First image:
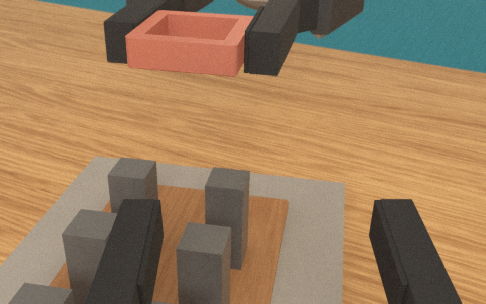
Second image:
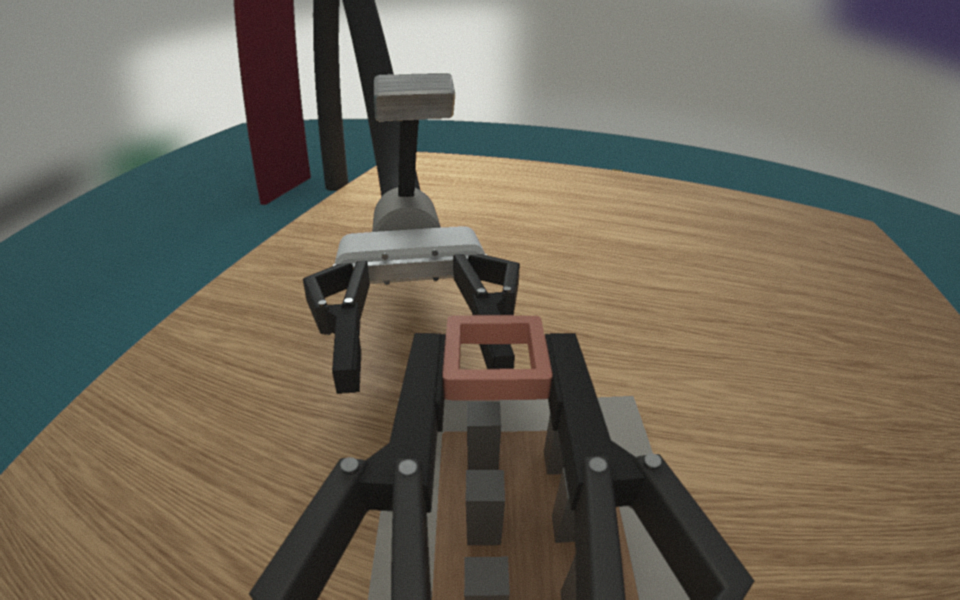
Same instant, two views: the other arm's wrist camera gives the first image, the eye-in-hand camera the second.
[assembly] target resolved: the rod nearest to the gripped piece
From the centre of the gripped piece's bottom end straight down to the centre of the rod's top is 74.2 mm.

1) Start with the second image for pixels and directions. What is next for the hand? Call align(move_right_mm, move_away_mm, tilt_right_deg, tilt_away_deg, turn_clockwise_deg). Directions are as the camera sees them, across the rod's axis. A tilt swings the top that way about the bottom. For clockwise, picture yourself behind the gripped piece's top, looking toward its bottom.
align(-2.5, -0.3, 0, 0, 0)
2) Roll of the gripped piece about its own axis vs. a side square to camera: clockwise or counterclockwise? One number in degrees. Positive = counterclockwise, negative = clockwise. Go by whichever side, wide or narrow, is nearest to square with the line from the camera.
3
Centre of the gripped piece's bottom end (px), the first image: (194, 54)
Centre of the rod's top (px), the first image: (204, 237)
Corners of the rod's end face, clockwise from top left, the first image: (188, 222), (231, 227), (222, 254), (176, 248)
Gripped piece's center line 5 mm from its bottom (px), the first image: (194, 40)
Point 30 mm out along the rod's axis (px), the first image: (203, 171)
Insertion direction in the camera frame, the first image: [-0.02, 0.88, 0.47]
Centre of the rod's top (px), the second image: (485, 485)
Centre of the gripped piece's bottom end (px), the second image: (495, 366)
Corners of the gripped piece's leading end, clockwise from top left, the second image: (448, 336), (538, 335), (549, 400), (443, 400)
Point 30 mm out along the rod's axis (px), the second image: (486, 445)
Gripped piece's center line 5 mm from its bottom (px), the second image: (495, 355)
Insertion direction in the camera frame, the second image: [0.00, 0.84, 0.54]
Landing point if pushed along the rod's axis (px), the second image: (490, 484)
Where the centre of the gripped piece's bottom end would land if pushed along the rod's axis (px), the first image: (198, 237)
